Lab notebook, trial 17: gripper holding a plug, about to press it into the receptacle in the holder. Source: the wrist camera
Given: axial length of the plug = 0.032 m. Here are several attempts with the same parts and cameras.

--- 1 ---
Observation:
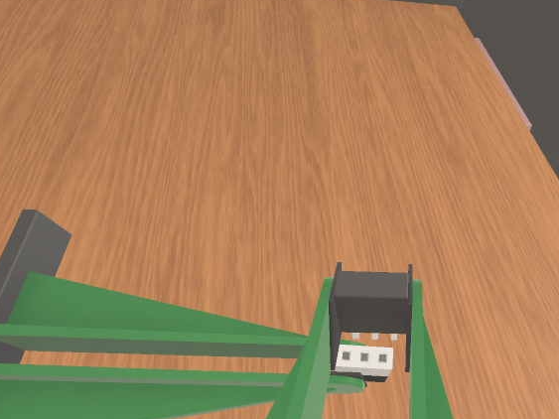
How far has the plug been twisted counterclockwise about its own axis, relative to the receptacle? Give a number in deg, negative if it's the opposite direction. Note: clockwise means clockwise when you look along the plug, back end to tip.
0.3
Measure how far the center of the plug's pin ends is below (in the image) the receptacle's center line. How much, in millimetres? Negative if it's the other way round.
-3.3
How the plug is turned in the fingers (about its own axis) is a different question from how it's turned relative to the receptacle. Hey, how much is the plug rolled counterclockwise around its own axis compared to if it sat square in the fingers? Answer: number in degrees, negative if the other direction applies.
0.0
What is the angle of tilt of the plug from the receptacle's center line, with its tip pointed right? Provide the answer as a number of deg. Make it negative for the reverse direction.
6.0
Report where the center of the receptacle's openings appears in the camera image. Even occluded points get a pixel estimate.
(364, 356)
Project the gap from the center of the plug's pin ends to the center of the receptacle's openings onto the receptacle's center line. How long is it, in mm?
Unclear when looking along the axis: roughly 5 to 22 mm. A side view would settle it.

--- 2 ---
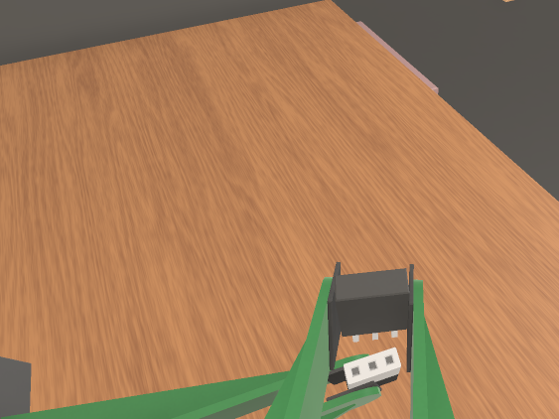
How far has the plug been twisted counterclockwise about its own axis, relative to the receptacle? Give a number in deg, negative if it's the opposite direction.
-11.7
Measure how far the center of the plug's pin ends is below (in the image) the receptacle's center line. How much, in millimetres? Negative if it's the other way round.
-3.9
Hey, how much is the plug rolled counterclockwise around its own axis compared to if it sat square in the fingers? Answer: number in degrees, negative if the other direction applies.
8.4
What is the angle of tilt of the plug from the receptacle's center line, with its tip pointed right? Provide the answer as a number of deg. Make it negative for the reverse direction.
3.1
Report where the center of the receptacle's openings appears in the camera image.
(372, 365)
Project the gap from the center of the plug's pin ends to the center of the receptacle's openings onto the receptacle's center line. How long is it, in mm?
Unclear when looking along the axis: roughly 13 to 31 mm. A side view would settle it.

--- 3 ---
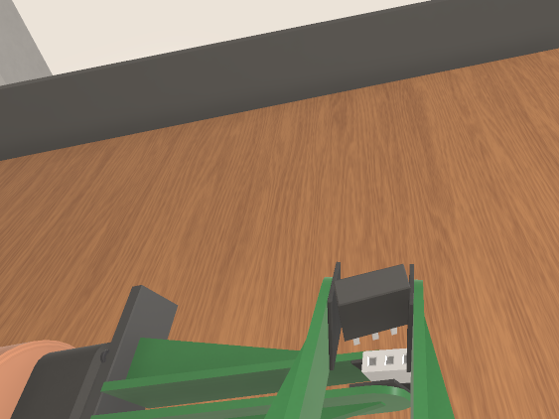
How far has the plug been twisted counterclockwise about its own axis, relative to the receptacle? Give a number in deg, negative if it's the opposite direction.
17.0
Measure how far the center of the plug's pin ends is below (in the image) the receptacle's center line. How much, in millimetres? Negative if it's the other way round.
-2.5
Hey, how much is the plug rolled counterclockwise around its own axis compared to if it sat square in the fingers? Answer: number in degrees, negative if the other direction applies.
17.0
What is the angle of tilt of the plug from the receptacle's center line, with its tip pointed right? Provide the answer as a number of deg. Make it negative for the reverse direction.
-15.8
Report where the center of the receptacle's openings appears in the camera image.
(389, 359)
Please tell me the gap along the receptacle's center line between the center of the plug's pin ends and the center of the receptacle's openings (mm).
10.8

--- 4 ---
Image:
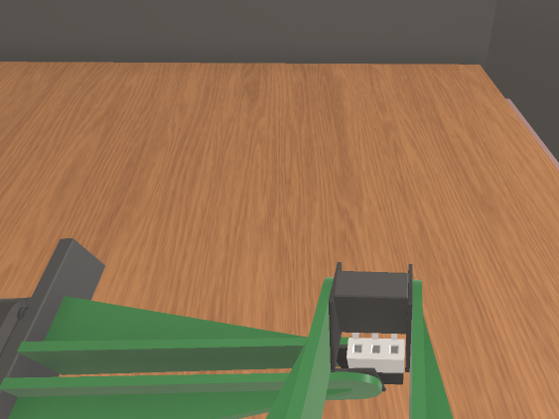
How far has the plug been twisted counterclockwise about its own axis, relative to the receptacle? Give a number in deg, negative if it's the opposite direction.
0.0
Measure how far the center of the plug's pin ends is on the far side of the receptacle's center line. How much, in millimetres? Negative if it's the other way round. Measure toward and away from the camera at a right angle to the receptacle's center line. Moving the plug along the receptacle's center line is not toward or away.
0.0
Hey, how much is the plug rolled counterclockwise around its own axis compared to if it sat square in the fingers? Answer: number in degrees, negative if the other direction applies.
0.0
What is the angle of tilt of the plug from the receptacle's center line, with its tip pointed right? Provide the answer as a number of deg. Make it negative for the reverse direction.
0.0
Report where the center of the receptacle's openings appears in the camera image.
(376, 348)
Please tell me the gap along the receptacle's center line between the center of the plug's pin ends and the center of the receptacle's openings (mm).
9.0

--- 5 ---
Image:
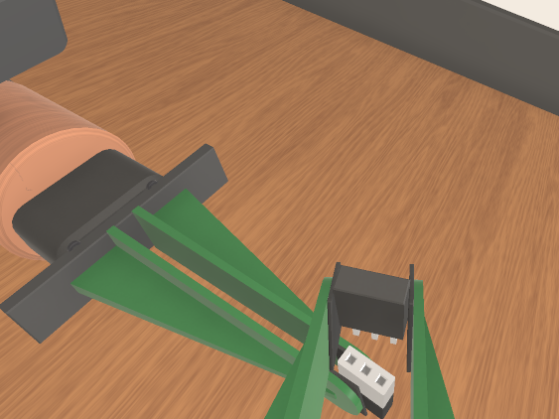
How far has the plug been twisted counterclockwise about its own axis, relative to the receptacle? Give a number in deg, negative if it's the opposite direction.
20.8
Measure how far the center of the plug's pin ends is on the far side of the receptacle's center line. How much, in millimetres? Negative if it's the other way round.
4.5
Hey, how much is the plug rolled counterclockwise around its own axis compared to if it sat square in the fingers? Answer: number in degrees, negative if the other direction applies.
-11.1
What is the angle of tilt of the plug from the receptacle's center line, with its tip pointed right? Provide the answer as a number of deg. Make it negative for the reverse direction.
1.8
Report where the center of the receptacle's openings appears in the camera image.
(366, 369)
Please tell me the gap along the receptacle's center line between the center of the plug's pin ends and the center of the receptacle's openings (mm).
11.2

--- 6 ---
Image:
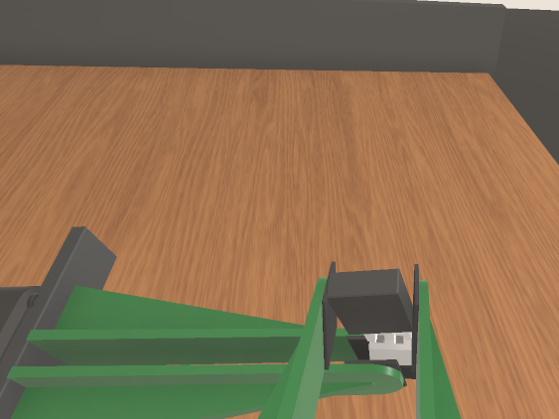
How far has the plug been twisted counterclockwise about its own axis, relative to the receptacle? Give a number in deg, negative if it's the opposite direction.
0.8
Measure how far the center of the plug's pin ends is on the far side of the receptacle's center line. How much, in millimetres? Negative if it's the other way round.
-0.1
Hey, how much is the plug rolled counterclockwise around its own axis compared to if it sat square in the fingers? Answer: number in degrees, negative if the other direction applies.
0.0
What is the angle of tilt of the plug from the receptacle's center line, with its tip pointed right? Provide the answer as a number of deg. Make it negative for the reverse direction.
10.7
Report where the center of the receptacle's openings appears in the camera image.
(399, 339)
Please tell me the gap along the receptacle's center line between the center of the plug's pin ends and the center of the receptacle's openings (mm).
1.2

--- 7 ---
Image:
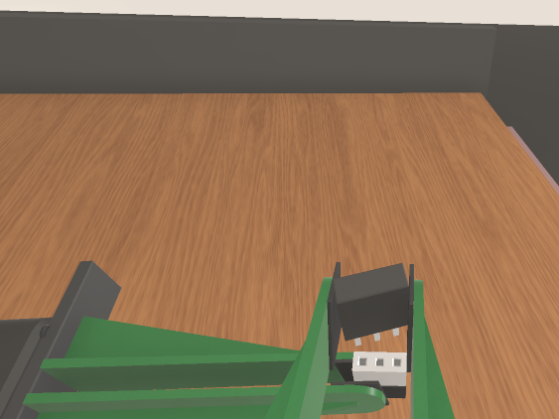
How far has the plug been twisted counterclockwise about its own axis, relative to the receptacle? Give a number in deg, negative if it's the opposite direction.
15.8
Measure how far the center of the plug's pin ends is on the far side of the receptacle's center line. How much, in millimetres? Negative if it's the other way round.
-1.6
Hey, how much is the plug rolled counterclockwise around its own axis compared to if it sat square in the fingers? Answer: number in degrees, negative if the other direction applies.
15.8
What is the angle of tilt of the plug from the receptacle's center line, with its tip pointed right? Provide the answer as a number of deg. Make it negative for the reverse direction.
1.1
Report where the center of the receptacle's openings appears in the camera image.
(379, 361)
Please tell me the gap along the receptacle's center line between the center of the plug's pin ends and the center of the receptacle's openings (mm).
20.7

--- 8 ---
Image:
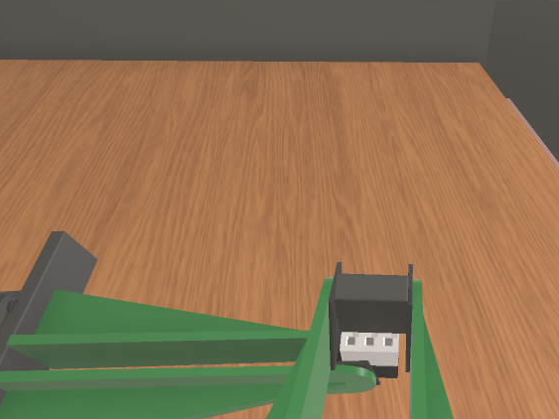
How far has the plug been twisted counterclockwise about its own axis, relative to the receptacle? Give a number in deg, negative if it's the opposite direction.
0.0
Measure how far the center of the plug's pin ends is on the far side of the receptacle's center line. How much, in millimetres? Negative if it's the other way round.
-0.3
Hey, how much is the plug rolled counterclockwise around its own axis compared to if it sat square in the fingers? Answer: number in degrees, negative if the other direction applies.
0.0
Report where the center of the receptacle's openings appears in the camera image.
(369, 340)
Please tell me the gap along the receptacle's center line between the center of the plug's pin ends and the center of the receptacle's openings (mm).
5.0
